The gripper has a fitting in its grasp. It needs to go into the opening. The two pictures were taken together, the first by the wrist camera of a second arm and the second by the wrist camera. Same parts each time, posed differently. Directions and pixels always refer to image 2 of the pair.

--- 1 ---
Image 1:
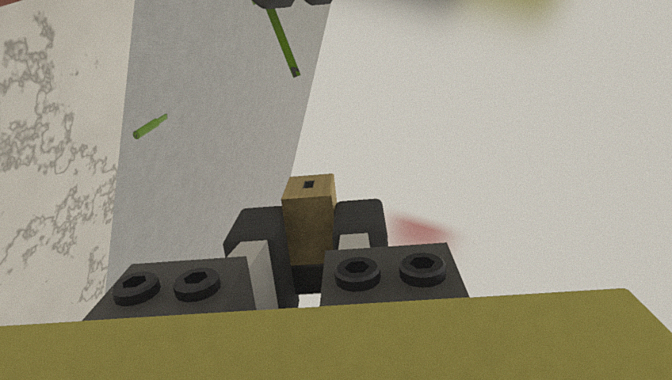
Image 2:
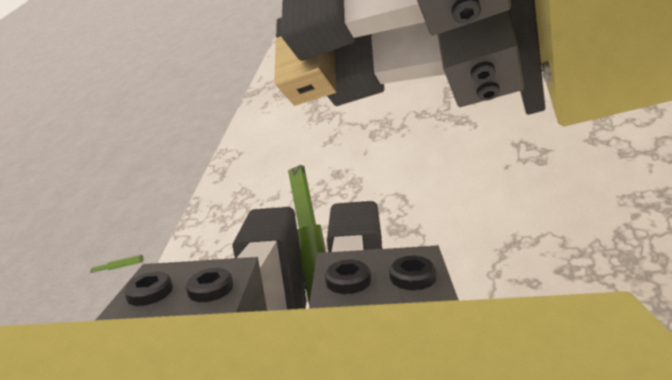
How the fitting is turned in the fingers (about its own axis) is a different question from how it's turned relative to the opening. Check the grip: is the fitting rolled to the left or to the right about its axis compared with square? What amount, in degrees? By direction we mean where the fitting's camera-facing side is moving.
29.8° left
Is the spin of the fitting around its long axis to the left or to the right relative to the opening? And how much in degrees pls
11.2° left
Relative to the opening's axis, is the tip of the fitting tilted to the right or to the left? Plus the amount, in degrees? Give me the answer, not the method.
10.7° left
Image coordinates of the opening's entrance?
(305, 89)
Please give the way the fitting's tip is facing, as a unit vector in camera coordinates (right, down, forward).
[-0.20, -0.94, 0.27]
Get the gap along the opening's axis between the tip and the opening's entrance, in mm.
22.6

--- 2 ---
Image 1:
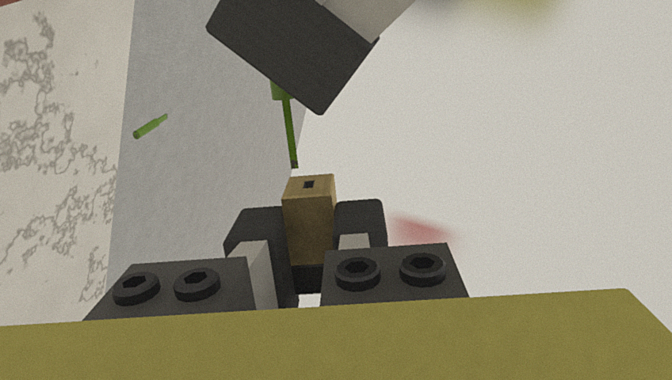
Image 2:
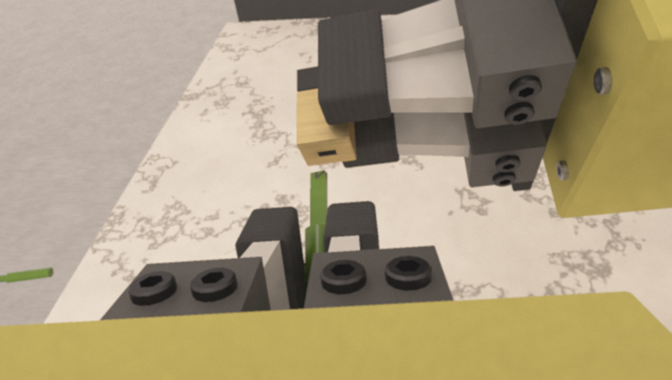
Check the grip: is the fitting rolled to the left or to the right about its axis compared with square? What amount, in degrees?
16.5° left
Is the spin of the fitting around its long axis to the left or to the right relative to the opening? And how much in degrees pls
10.1° left
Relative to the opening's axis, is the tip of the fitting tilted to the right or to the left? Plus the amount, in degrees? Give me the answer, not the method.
0.9° right
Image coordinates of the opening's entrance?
(327, 153)
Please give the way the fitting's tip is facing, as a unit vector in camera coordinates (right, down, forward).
[-0.02, -0.89, 0.46]
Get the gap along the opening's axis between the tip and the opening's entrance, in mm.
3.3

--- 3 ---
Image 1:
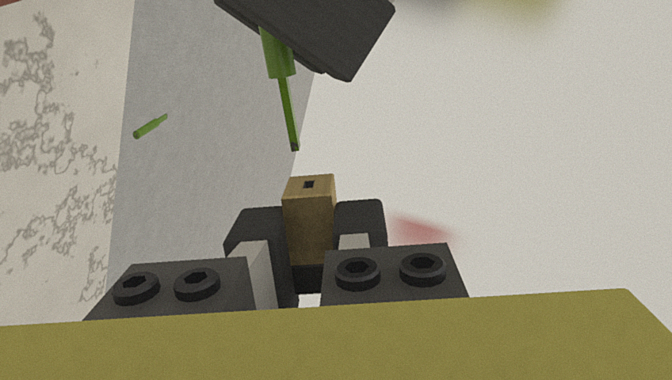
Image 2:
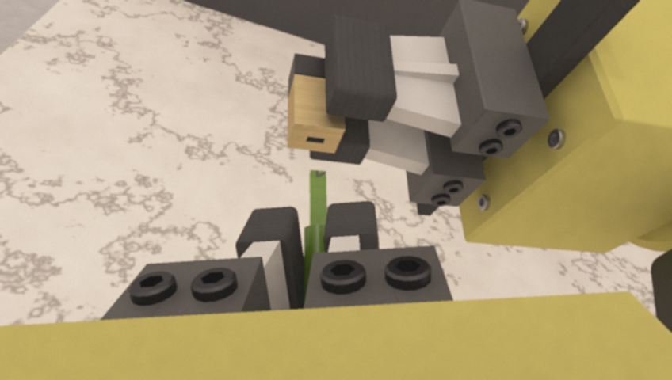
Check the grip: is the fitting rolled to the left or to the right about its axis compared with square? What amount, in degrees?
17.8° right
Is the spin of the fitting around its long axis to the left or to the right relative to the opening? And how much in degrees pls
2.3° left
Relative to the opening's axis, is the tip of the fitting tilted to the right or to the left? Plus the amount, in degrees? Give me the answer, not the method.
0.6° right
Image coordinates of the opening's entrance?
(315, 140)
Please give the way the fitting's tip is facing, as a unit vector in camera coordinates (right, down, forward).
[-0.03, -0.90, 0.44]
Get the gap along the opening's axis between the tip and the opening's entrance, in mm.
8.3

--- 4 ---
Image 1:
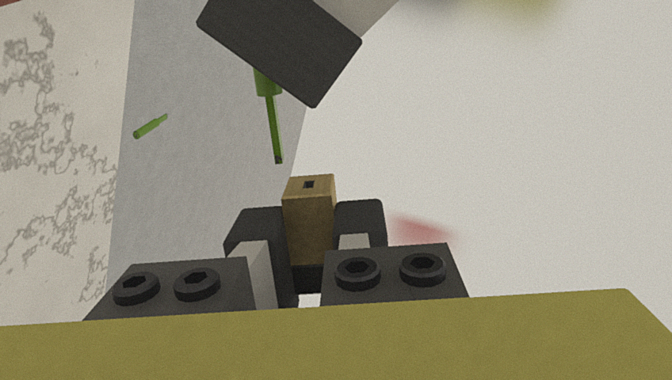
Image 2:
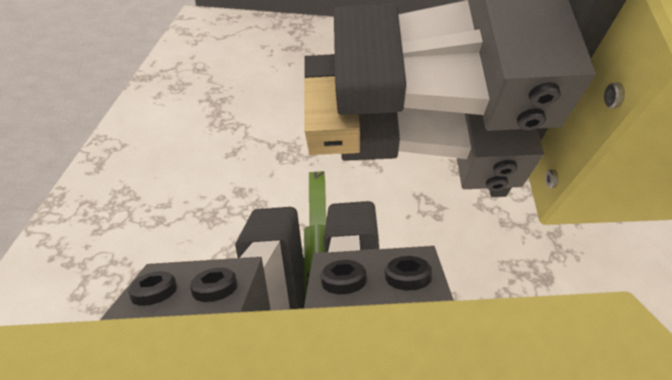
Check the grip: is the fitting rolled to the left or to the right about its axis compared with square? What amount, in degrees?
0.0°
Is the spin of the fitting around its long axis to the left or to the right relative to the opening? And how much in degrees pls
2.5° left
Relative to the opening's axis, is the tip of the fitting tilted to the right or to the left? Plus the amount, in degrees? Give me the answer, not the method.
0.0°
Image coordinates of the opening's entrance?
(333, 143)
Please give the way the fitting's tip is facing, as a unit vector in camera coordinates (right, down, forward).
[-0.03, -0.89, 0.46]
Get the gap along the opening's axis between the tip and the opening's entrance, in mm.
4.2

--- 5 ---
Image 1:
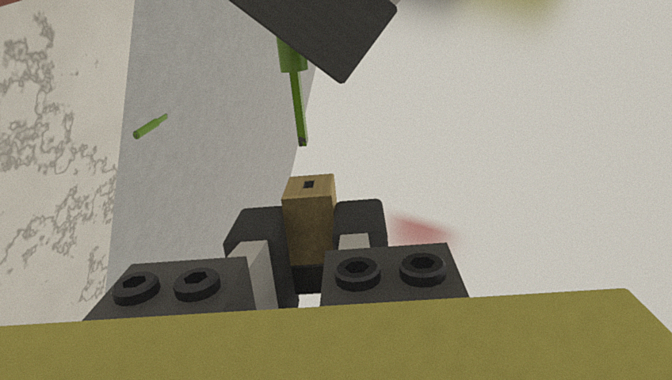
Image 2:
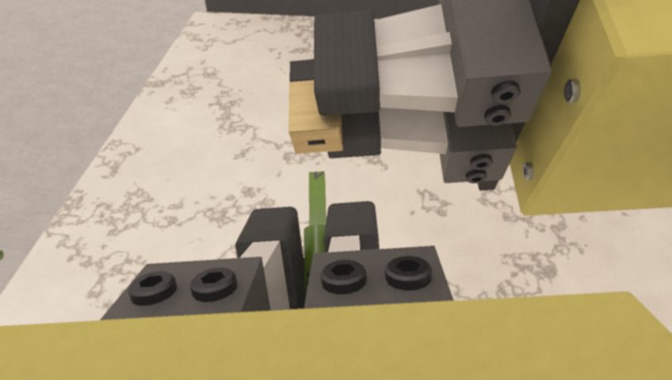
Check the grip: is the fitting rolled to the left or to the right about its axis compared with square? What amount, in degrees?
0.0°
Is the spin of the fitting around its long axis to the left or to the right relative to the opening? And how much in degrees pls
0.0°
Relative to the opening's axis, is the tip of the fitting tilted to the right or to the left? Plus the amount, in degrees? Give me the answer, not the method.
0.0°
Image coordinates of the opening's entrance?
(316, 142)
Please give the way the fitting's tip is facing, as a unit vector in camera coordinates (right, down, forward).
[-0.03, -0.89, 0.46]
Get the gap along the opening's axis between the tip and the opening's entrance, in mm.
9.0

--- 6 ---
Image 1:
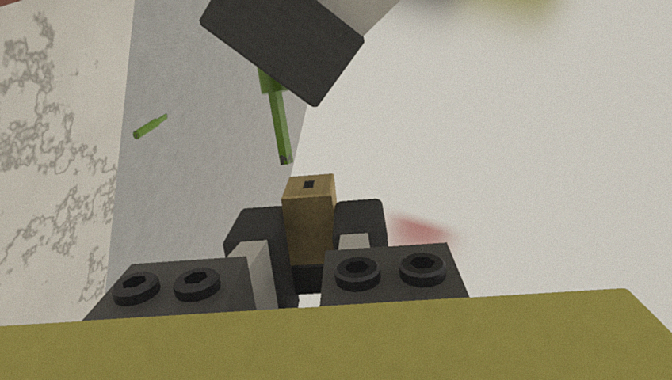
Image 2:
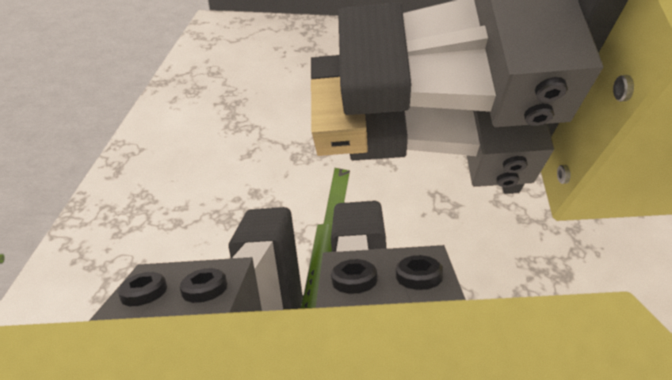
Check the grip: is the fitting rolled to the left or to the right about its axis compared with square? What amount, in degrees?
8.2° right
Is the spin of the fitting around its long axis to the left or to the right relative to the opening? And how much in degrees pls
8.6° right
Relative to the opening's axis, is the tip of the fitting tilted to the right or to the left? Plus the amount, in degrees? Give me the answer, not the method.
12.1° right
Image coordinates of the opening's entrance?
(340, 143)
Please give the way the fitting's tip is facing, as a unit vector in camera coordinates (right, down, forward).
[0.17, -0.91, 0.38]
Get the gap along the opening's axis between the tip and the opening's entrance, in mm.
4.9
